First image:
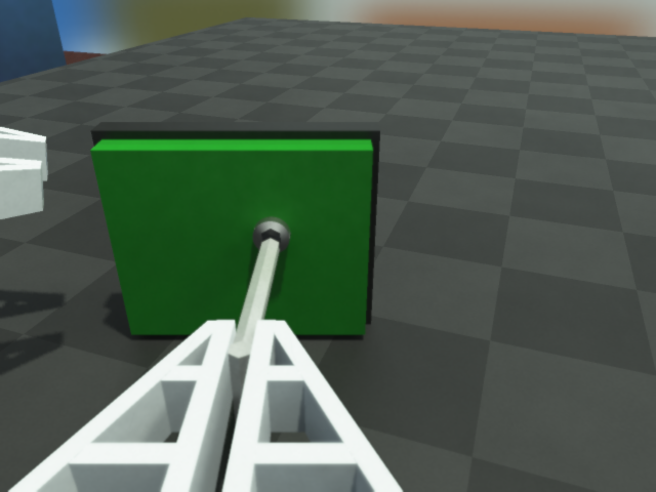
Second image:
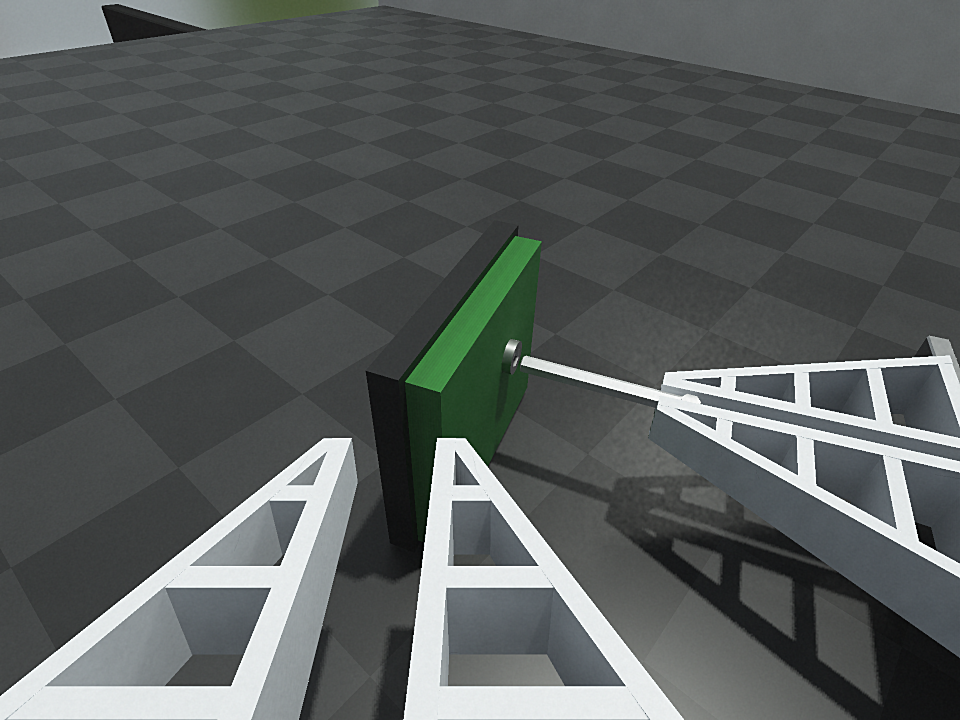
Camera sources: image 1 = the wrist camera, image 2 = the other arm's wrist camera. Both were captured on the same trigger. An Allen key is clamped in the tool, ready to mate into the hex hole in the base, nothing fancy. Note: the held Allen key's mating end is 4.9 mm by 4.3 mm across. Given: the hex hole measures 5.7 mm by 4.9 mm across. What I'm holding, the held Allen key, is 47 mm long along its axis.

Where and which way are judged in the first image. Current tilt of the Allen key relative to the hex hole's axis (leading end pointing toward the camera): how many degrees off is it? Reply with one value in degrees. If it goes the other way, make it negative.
-1
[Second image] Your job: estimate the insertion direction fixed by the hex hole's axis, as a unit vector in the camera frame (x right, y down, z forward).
[-0.93, -0.25, 0.27]
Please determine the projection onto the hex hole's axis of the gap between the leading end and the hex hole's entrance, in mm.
1.9 mm
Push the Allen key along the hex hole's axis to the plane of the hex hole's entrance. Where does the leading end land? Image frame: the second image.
(516, 361)
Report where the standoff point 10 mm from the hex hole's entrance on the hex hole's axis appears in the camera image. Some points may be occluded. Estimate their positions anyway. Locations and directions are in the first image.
(267, 257)
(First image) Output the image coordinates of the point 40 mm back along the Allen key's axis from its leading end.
(246, 343)
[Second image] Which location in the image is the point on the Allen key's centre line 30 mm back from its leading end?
(630, 391)
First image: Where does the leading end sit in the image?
(270, 246)
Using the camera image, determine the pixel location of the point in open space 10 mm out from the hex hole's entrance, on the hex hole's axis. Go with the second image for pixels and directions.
(550, 367)
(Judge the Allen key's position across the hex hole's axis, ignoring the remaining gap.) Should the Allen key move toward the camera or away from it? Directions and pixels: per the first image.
toward
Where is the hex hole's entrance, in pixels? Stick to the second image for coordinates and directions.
(516, 357)
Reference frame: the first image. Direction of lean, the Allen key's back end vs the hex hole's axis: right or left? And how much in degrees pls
Left, 2°
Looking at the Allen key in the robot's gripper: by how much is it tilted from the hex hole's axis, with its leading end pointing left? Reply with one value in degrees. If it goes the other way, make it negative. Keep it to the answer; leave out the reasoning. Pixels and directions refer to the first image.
-2
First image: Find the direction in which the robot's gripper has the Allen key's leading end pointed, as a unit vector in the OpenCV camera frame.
[0.03, -0.47, 0.88]
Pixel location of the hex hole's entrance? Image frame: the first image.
(271, 238)
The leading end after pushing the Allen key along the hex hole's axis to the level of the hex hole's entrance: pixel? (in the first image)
(271, 242)
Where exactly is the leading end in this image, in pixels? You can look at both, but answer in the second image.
(522, 363)
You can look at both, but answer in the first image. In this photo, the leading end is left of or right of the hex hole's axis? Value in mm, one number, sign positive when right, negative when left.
0.3
